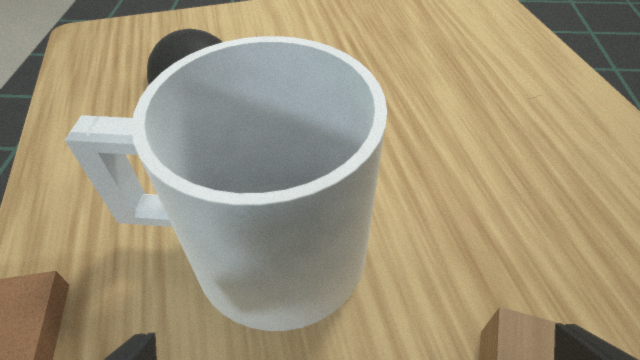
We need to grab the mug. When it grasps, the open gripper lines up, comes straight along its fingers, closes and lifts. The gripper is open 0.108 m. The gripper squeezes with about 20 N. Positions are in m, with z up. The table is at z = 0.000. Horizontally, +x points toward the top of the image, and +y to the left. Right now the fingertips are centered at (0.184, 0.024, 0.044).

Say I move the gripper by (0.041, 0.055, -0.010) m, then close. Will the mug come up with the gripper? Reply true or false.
false
